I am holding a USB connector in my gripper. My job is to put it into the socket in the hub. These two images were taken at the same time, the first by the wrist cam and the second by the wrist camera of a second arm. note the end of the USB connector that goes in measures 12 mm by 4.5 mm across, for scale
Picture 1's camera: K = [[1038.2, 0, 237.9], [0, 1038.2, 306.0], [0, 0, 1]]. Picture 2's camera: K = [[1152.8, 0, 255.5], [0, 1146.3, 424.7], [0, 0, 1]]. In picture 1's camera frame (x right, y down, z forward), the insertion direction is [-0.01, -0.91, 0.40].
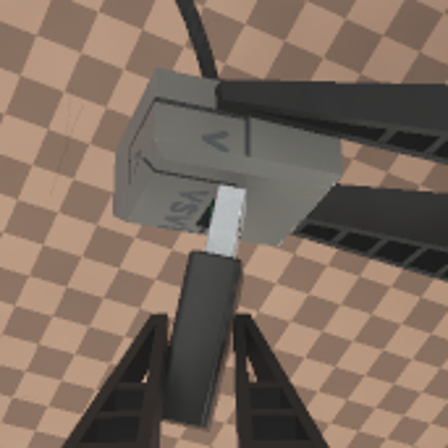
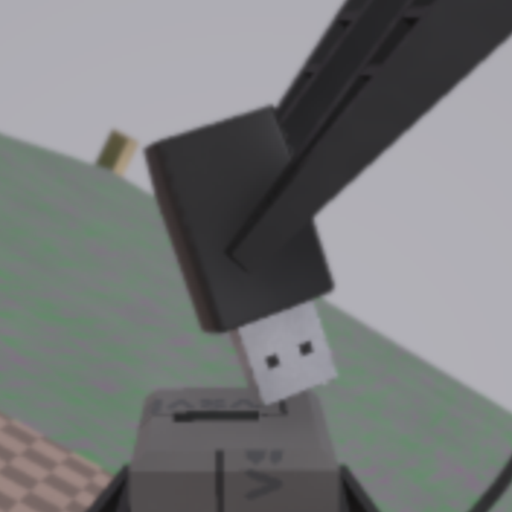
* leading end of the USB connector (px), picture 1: [233, 195]
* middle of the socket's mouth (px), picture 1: [218, 212]
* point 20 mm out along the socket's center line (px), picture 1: [218, 315]
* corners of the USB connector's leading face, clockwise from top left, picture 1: [219, 183], [246, 188], [246, 207], [221, 202]
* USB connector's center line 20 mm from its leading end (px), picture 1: [208, 311]
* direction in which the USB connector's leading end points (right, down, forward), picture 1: [0.21, -0.97, 0.15]
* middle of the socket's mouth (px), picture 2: [216, 416]
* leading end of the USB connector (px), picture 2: [296, 391]
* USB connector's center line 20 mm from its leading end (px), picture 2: [251, 258]
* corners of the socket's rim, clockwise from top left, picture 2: [173, 411], [259, 410], [260, 420], [172, 421]
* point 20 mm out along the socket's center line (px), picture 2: [214, 277]
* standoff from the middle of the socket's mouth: 3.1 mm
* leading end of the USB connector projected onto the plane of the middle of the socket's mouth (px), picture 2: [295, 412]
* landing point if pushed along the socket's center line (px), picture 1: [233, 179]
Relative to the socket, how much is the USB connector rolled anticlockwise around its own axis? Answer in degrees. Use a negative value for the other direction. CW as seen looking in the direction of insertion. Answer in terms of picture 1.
20
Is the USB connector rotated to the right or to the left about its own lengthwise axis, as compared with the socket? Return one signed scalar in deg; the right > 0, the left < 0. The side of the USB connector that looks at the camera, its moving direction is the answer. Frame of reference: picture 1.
-20
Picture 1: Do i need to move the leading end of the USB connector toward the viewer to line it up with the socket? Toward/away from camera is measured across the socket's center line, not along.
no
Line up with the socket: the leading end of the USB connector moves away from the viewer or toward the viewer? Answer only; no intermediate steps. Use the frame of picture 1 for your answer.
away
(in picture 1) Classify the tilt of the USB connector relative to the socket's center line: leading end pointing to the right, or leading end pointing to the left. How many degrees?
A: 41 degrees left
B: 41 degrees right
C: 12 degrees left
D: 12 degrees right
D
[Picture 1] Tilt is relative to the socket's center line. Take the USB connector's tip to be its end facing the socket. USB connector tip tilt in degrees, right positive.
12
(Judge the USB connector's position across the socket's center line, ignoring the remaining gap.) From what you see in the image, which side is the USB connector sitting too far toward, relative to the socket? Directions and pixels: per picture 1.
The right
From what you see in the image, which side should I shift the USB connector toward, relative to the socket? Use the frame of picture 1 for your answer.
The left
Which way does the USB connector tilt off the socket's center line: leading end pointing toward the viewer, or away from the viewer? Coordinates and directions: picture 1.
toward
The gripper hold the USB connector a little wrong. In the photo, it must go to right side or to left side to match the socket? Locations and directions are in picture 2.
Left side
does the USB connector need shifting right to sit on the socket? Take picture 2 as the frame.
no
